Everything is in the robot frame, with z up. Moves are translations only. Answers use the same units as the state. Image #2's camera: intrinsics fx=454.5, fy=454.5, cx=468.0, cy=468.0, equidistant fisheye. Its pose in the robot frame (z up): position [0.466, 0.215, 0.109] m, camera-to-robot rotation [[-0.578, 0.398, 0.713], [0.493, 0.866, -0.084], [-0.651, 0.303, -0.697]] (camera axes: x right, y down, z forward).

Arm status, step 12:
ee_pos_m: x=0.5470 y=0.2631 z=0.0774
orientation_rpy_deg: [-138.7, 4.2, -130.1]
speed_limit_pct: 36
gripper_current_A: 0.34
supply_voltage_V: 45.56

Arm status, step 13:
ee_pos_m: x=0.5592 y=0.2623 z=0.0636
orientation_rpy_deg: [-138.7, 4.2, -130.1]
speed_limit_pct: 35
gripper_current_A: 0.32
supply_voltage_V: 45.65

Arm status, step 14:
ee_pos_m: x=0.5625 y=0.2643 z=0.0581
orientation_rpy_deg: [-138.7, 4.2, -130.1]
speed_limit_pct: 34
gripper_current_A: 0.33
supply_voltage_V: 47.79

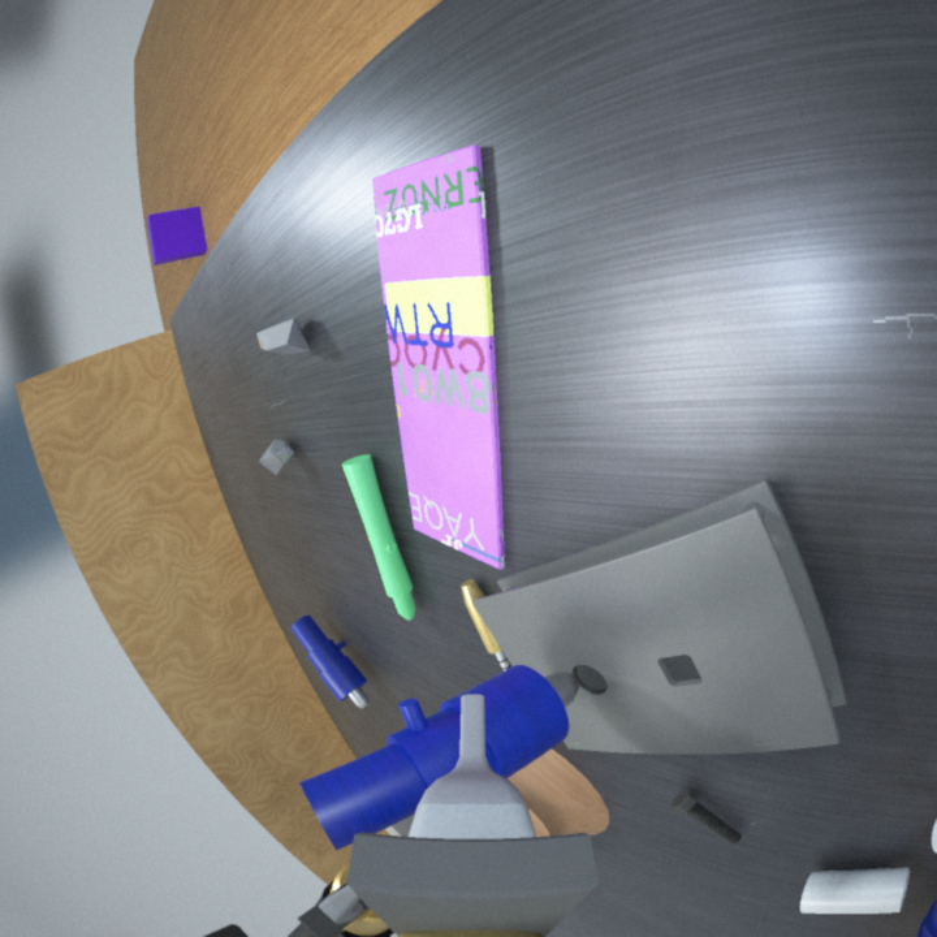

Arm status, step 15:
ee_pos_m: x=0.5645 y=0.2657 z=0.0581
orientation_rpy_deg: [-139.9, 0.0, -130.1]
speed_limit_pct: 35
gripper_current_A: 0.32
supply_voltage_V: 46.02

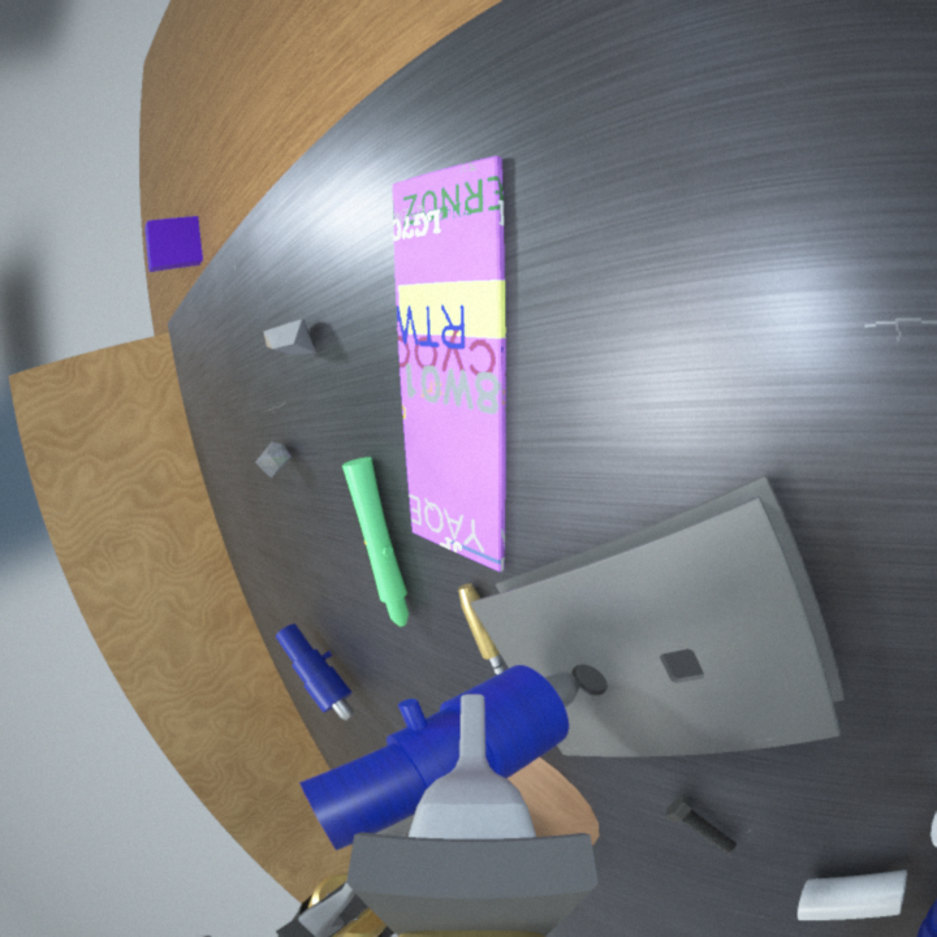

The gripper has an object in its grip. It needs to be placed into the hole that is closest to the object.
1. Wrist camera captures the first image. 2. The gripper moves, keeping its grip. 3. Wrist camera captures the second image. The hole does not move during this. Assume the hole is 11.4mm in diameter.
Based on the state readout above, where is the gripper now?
x=0.5645 y=0.2657 z=0.0581
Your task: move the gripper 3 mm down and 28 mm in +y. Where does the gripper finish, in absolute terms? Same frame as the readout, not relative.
x=0.5645 y=0.2937 z=0.0551
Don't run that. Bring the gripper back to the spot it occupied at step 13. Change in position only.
x=-0.0053 y=-0.0034 z=0.0055
